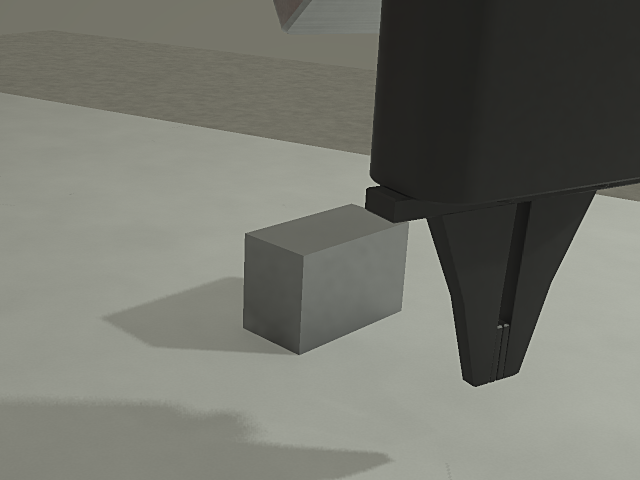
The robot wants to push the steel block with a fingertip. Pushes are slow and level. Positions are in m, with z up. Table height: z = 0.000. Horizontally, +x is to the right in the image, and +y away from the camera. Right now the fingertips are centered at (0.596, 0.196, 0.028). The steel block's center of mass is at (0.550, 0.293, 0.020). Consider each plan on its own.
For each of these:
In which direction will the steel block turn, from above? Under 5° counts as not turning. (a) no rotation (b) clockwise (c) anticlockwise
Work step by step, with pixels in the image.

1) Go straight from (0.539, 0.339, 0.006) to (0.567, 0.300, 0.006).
Center of mass: (327, 274)
Path: (300, 262) to (366, 299)
Looking along the push, its line passes 0.018 m left of the center of mass.
Pushing on the left turns it clockwise.
Answer: b

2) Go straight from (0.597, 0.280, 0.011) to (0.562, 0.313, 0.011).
Center of mass: (327, 274)
Path: (449, 313) to (355, 277)
Looking along the push, its line passes 0.023 m right of the center of mass.
Pushing on the right turns it counterclockwise.
Answer: c

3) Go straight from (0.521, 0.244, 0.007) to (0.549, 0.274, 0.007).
Center of mass: (327, 274)
Path: (242, 357) to (322, 324)
Looking along the push, its line passes 0.012 m right of the center of mass.
Pushing on the right turns it counterclockwise.
Answer: c

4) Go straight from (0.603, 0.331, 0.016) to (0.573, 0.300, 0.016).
Center of mass: (327, 274)
Path: (445, 255) to (384, 279)
Looking along the push, its line passes 0.013 m left of the center of mass.
Pushing on the left turns it clockwise.
Answer: b

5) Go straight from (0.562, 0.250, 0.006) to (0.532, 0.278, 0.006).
Center of mass: (327, 274)
Path: (361, 358) to (278, 319)
Looking along the push, its line passes 0.023 m left of the center of mass.
Pushing on the left turns it clockwise.
Answer: b
